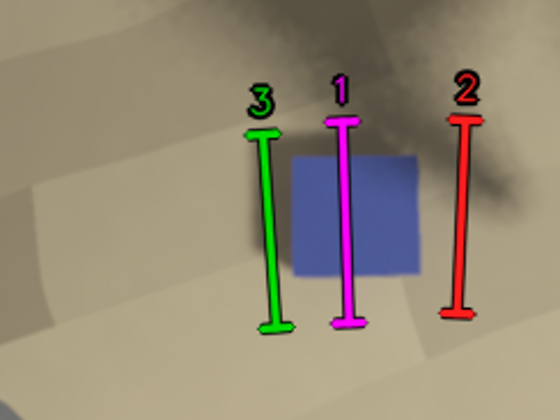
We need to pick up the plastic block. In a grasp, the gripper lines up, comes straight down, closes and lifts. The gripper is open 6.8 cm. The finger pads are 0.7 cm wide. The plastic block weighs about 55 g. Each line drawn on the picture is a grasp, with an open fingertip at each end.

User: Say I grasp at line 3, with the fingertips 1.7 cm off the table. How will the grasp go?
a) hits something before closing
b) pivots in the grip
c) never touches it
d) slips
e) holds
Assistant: c
